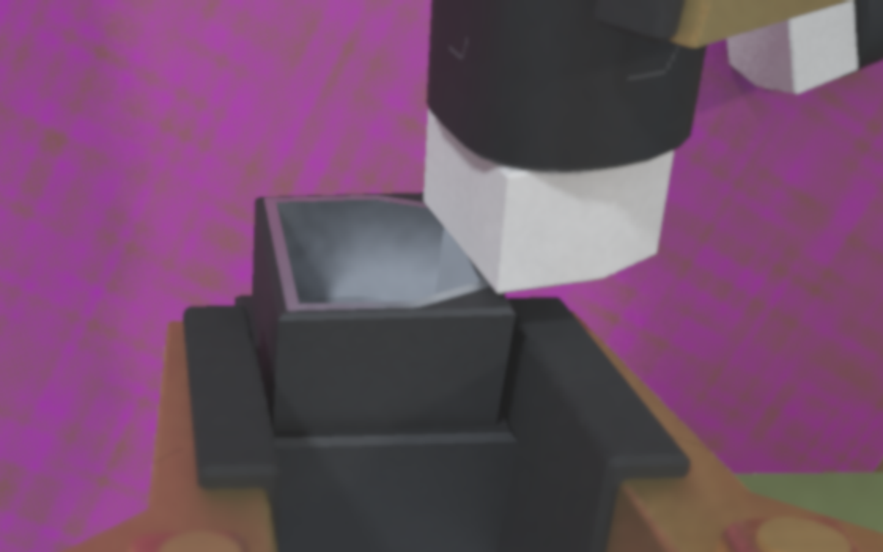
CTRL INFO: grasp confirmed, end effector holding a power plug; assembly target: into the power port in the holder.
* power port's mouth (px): (374,247)
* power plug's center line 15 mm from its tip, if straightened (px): (573,52)
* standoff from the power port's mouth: 0.0008 m
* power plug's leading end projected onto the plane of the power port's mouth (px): (537,243)
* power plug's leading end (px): (539,234)
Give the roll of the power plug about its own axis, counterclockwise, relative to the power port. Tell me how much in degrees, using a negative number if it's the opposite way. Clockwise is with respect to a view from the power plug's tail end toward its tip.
7
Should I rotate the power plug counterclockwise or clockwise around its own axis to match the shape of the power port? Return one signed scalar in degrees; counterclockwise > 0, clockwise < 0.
-7
